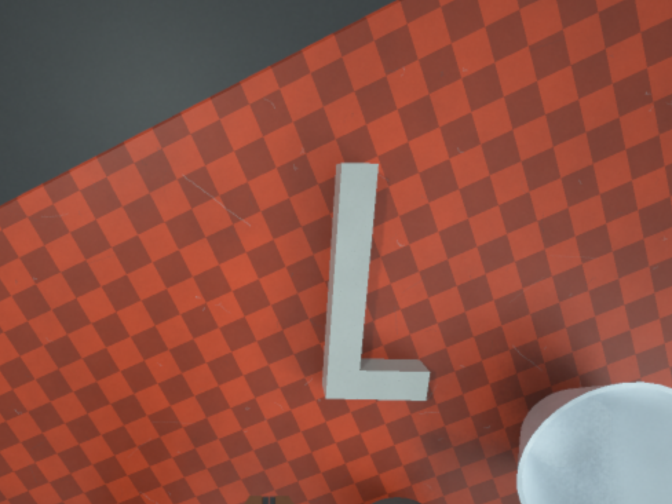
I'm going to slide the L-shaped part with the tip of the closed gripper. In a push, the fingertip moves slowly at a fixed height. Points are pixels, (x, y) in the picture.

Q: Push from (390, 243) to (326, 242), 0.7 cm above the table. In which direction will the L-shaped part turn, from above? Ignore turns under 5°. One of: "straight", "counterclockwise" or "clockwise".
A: counterclockwise

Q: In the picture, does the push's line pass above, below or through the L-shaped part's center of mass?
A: Above it

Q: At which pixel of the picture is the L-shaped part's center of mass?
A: (357, 309)
